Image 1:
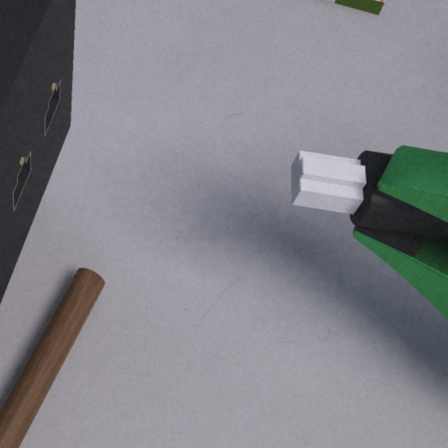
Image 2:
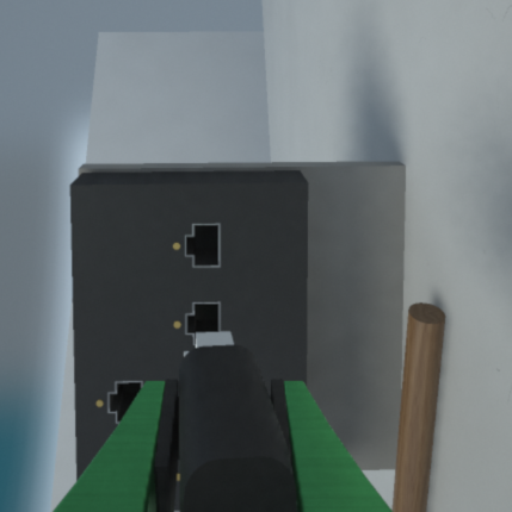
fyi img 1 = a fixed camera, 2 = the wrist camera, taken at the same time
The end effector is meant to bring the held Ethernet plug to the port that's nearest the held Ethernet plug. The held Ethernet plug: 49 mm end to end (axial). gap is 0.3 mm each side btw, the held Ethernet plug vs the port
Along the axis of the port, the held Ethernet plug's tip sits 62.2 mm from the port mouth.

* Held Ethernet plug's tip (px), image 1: (295, 177)
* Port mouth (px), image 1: (52, 108)
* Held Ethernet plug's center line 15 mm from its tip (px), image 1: (357, 187)
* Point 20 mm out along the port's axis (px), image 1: (127, 127)
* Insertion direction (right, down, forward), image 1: [-0.95, -0.26, 0.20]
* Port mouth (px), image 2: (206, 245)
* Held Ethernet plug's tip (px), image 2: (213, 363)
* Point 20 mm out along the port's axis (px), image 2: (205, 272)
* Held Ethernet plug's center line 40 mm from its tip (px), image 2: (233, 488)
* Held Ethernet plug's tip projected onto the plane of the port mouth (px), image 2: (212, 247)
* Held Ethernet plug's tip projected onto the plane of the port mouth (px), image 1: (51, 114)

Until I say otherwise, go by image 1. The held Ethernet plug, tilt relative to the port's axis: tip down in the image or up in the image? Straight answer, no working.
Down

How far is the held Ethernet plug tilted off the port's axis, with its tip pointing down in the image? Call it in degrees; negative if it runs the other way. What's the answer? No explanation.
+5

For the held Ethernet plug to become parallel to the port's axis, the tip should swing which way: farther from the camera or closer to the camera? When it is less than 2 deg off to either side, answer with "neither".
Farther

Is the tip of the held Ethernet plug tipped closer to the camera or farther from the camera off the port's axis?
Closer

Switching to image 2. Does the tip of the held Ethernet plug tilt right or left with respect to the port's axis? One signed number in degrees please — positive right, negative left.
-3

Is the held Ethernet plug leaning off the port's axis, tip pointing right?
No
